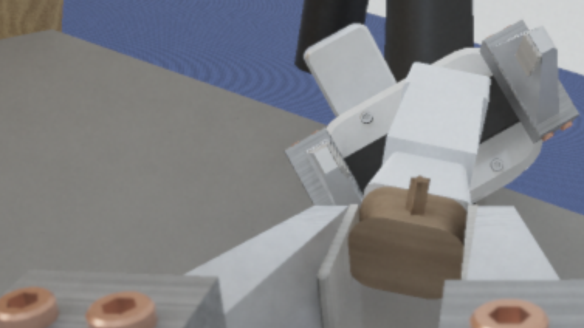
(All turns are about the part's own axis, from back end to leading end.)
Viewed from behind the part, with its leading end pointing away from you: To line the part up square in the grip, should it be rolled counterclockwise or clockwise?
Counterclockwise
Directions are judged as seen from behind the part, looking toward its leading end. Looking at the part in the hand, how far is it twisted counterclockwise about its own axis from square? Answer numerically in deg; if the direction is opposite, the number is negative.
-11.8
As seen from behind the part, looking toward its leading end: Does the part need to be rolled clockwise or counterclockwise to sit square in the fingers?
Counterclockwise
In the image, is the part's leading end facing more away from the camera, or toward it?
Away
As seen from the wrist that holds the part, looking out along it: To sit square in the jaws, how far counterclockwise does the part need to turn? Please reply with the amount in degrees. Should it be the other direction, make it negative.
11.8
